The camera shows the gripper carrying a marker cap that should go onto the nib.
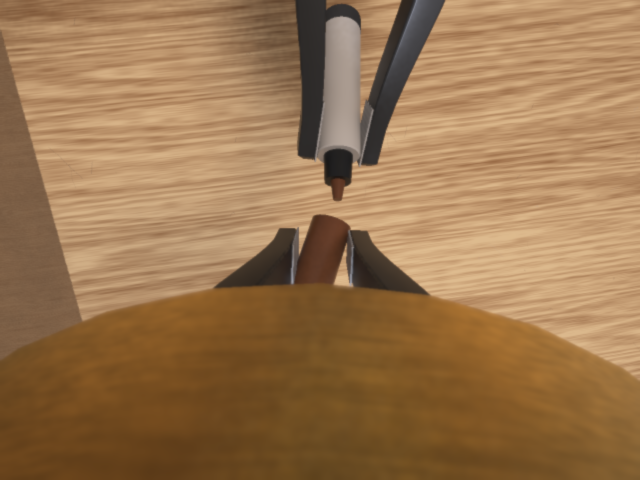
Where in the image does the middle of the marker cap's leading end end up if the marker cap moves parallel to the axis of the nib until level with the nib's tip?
[332, 200]

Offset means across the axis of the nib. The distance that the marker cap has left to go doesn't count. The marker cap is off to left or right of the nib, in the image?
Left

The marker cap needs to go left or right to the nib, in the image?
Right

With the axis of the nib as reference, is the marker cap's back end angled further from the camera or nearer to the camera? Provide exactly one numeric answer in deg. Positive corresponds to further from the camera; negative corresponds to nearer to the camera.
-1

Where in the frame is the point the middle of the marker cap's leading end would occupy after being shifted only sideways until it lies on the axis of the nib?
[337, 222]

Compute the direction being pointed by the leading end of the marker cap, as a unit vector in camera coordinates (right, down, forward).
[0.30, -0.91, 0.28]

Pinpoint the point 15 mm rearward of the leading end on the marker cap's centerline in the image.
[321, 255]

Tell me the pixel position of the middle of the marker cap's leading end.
[331, 223]

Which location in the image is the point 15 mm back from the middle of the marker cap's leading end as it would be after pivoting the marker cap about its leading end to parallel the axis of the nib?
[330, 256]

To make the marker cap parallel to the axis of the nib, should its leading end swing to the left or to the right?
left

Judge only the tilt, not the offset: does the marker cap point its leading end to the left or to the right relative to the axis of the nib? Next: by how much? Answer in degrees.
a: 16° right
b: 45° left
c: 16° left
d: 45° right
a

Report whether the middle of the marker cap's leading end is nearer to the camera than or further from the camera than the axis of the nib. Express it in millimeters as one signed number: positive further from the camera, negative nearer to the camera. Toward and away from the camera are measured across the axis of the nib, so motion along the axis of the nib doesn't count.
+1.5
